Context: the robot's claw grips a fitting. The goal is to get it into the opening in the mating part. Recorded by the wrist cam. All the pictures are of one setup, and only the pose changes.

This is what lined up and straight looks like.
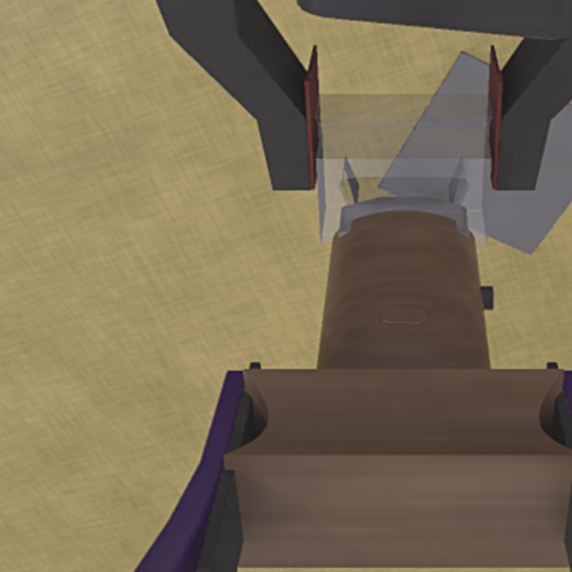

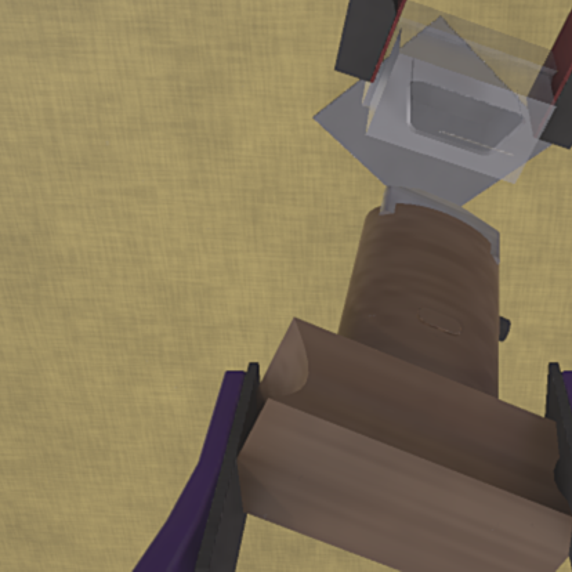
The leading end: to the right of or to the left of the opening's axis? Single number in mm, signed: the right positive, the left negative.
-4.8
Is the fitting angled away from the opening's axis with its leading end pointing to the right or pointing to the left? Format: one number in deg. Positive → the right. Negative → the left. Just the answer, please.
+4
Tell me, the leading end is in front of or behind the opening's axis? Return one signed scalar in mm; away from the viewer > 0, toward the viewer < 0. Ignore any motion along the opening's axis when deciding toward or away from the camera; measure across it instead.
+10.4
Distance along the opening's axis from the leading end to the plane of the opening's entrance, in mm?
14.0 mm

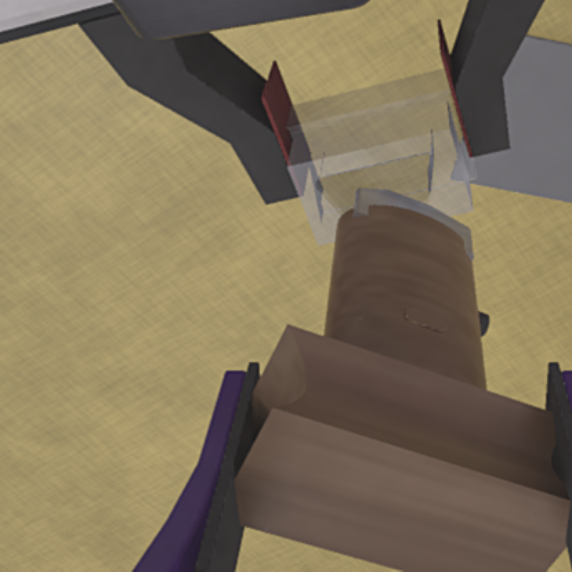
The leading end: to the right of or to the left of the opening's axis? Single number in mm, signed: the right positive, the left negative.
+4.6
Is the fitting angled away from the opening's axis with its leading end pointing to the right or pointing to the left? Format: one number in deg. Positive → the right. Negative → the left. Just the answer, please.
0
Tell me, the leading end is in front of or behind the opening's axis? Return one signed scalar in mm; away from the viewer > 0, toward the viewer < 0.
-0.9
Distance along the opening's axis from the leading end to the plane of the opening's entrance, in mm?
6.7 mm

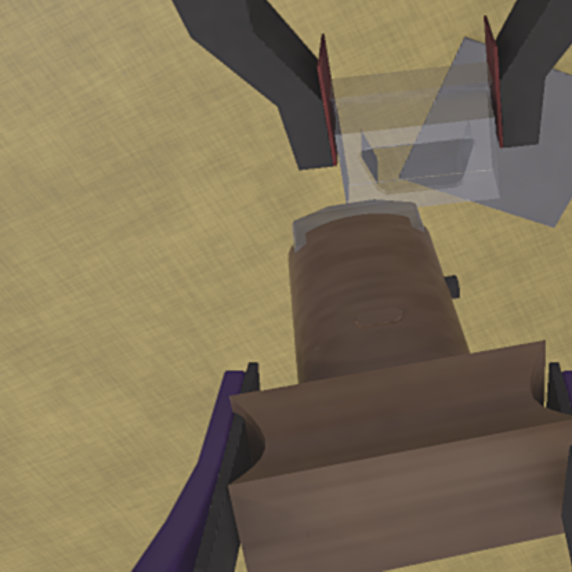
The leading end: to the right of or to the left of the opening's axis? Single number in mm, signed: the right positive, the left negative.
-13.7
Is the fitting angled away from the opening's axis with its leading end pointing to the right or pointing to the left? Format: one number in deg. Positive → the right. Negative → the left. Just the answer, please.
-8
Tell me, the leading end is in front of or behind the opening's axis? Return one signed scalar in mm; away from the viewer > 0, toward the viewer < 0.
-1.2
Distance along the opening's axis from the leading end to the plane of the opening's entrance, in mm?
16.5 mm

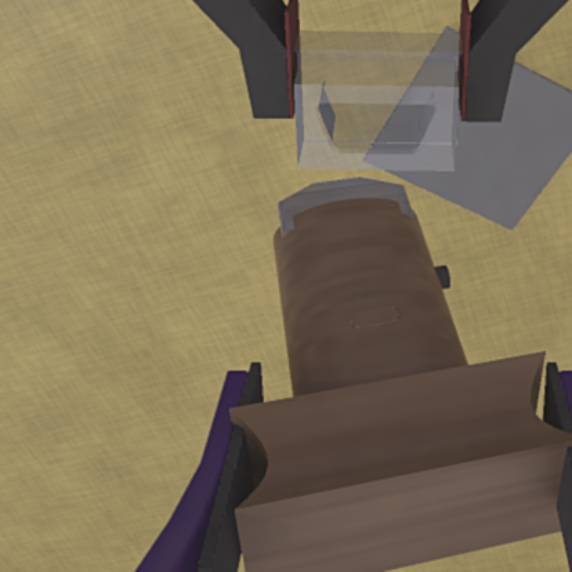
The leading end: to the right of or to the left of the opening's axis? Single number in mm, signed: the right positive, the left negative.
-6.6
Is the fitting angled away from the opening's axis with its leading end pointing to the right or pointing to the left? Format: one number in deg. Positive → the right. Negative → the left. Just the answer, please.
-13
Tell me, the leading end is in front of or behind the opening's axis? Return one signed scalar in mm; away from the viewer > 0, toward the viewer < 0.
+3.5
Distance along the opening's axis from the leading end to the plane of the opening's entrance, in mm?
17.4 mm

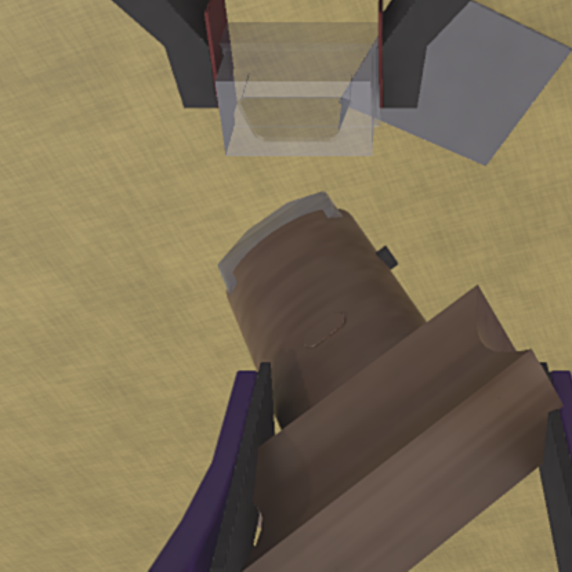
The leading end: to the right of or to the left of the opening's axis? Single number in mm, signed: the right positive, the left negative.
-0.7
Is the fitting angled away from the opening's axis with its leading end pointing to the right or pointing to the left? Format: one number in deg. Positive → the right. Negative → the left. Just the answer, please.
-23
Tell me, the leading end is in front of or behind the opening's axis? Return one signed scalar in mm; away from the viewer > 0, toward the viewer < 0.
+1.9
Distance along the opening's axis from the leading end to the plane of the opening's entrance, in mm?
31.1 mm

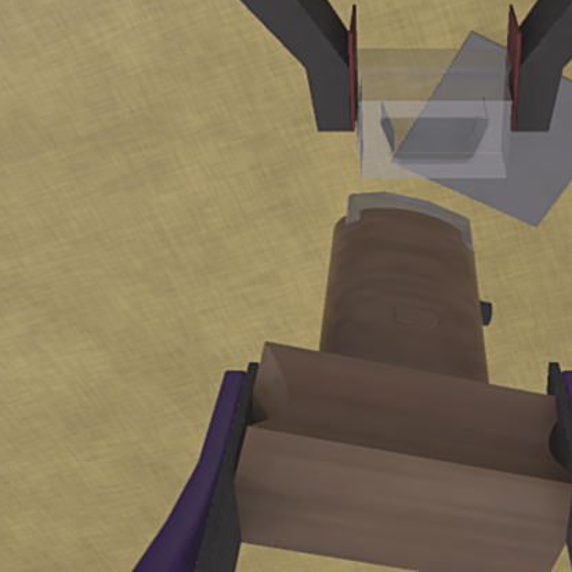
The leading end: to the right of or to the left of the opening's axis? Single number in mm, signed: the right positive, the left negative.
-6.6
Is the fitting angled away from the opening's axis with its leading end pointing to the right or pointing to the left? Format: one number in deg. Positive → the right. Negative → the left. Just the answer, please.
0
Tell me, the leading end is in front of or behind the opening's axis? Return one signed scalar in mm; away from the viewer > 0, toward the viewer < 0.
-1.7
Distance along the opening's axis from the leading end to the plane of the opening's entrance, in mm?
26.0 mm

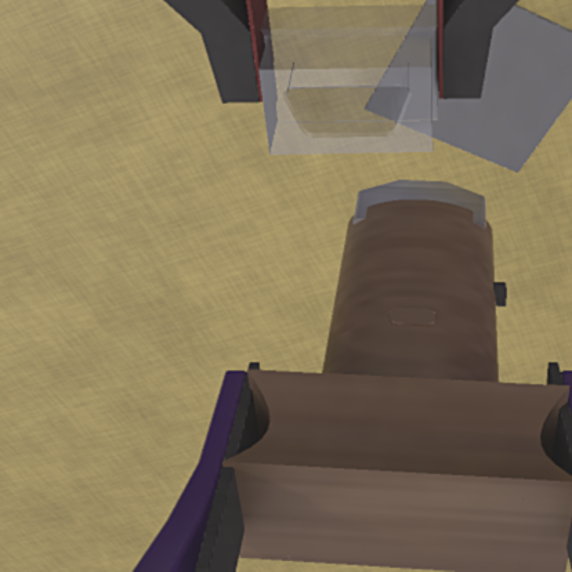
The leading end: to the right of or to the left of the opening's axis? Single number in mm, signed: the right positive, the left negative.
+14.7
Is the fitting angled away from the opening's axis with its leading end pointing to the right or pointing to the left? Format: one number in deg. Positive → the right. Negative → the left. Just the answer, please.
+4
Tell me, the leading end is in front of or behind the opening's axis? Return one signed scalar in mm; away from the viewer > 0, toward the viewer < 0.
+9.0
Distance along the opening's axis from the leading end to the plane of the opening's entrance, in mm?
11.9 mm
